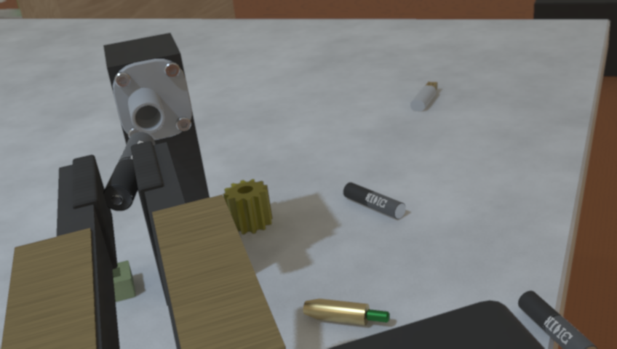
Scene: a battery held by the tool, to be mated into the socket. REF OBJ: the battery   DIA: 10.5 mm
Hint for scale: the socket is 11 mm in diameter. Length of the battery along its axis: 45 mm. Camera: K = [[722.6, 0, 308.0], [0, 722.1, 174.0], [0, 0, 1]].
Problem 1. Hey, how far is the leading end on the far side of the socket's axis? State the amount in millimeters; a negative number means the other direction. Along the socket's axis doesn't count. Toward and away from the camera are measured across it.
-1.9
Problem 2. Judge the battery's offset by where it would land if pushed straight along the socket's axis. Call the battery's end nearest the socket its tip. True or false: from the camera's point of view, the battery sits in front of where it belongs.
True
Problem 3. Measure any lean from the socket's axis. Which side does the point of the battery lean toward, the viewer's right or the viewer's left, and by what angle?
The viewer's right, 16°
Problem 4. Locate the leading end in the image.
(142, 143)
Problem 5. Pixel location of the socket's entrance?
(148, 117)
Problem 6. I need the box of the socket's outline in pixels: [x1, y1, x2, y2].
[135, 105, 161, 129]
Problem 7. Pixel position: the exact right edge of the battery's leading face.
(154, 142)
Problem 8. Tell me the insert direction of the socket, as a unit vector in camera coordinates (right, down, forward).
[-0.28, -0.41, 0.87]
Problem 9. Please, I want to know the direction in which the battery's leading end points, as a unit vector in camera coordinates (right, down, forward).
[-0.02, -0.46, 0.89]
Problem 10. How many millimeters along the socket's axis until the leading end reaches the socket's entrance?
31.2 mm
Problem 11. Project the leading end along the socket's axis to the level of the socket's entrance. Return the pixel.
(135, 116)
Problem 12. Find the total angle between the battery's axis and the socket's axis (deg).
16
